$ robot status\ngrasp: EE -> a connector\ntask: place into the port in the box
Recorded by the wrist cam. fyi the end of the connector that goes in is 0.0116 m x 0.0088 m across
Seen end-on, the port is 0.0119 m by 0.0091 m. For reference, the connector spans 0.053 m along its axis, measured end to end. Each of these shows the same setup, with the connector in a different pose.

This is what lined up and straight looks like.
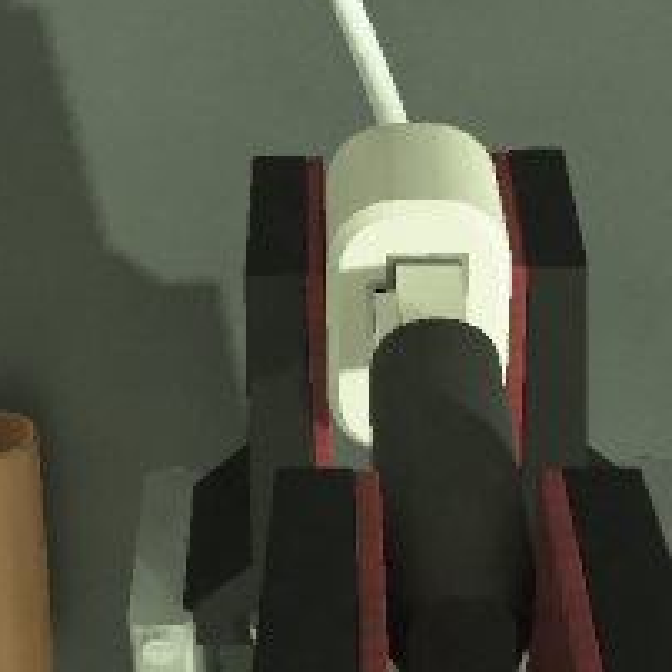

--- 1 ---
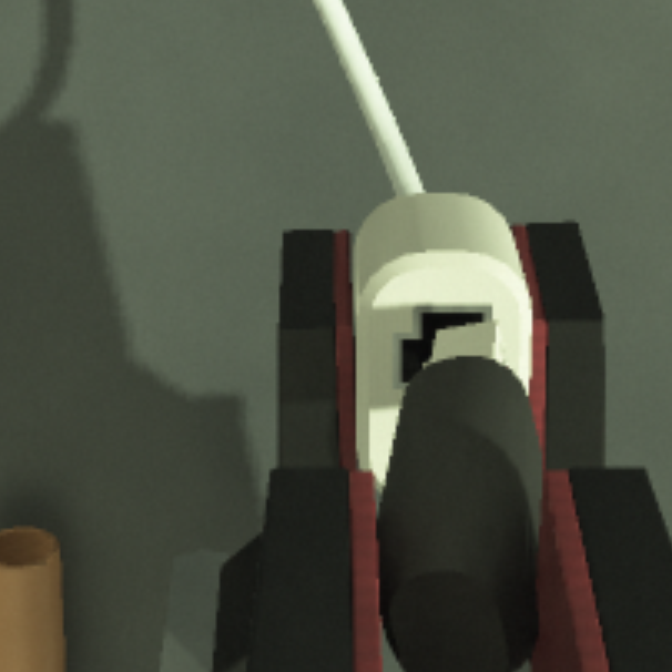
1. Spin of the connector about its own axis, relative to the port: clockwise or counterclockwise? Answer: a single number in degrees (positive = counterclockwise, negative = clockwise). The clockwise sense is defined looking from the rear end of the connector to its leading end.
14

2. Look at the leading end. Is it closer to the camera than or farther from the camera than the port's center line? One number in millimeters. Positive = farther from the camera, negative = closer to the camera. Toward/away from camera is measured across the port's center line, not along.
-1.2
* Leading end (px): [478, 373]

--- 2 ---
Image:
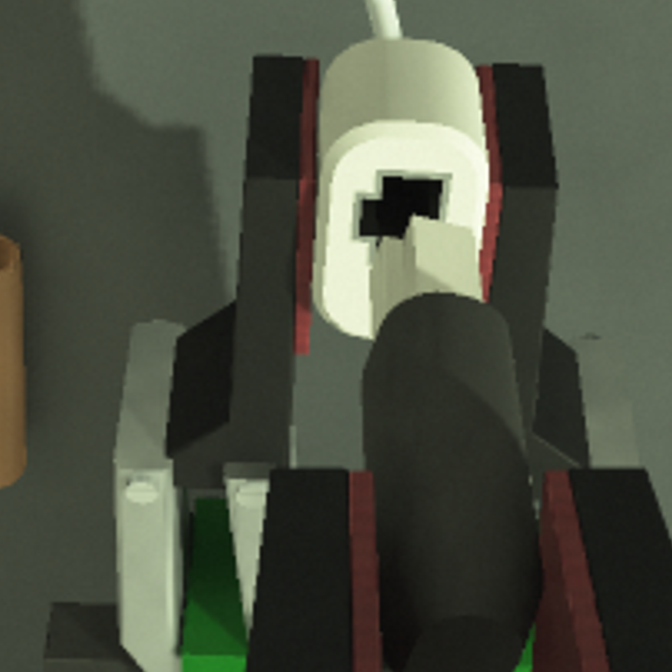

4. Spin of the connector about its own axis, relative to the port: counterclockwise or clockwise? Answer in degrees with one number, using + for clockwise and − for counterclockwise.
12

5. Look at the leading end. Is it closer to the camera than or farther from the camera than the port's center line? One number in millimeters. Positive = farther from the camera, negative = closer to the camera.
-8.0
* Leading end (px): [426, 263]
